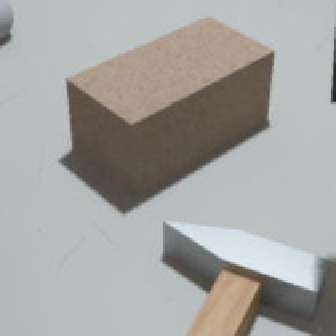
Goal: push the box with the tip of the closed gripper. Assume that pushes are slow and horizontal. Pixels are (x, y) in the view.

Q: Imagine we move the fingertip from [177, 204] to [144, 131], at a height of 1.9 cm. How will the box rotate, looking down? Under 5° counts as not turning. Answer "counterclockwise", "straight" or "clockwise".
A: clockwise
